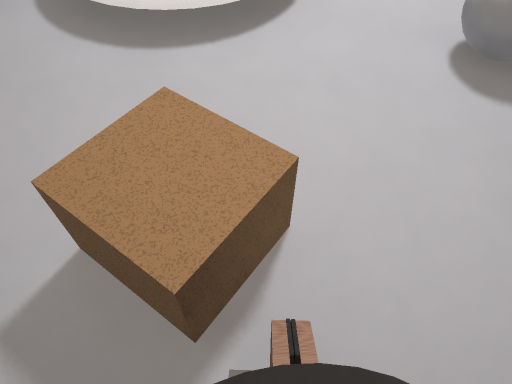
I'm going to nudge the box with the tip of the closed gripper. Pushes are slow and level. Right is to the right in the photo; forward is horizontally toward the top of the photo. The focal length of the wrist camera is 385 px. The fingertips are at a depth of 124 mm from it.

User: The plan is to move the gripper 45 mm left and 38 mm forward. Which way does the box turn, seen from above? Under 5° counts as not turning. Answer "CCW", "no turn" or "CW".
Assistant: CW

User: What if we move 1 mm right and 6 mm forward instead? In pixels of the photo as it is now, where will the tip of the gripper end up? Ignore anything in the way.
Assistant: (290, 323)

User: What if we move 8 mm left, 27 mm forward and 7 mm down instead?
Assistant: (262, 273)

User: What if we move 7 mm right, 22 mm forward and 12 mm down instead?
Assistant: (303, 291)

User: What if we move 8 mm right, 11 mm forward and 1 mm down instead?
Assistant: (310, 308)
